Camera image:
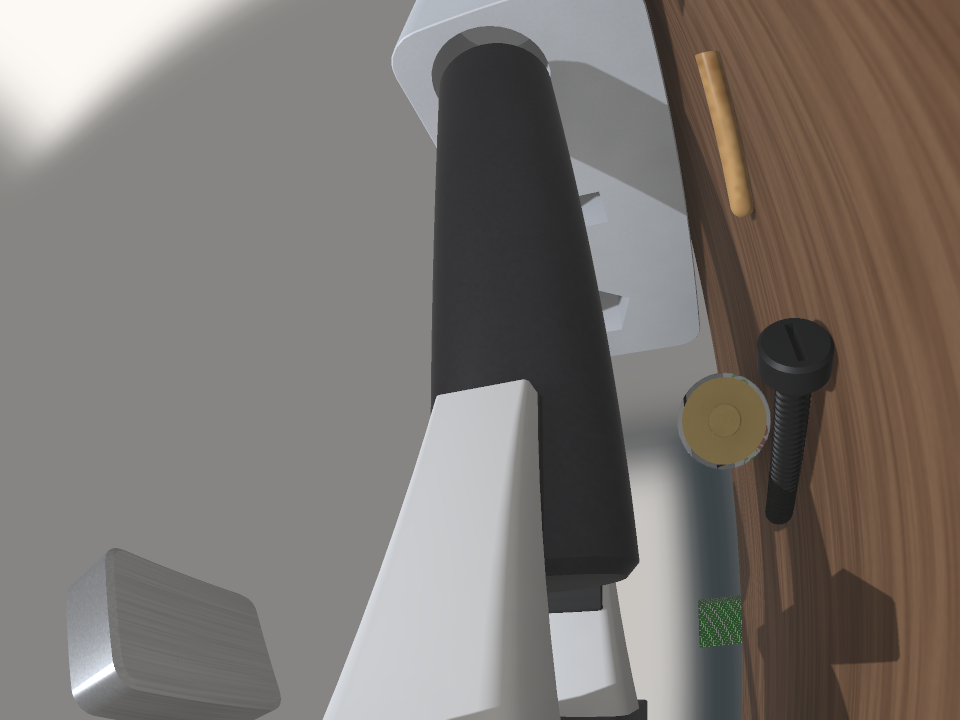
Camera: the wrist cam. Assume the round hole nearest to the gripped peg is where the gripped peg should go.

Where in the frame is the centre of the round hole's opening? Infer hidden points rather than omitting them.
x=491, y=78
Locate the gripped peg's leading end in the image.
x=495, y=87
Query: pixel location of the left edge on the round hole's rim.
x=431, y=75
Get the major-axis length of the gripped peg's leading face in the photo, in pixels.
97 px
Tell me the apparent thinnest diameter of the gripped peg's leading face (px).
79 px
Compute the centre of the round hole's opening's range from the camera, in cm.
16.6 cm
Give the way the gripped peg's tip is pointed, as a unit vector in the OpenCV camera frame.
[-0.03, -0.87, 0.49]
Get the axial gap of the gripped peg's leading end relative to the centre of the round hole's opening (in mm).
8 mm
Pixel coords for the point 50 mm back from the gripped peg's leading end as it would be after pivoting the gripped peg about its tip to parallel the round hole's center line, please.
x=486, y=201
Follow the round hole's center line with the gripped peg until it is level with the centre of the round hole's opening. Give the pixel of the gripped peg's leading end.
x=496, y=75
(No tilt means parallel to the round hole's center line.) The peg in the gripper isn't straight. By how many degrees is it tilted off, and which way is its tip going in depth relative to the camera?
2°, tip toward the camera
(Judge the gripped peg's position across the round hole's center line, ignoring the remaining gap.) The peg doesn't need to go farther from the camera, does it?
Yes, it does.
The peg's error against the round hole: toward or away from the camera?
Toward
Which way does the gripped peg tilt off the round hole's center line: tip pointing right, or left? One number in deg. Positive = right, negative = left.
-5
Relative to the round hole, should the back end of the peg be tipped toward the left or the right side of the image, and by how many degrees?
Toward the left side, 5 degrees
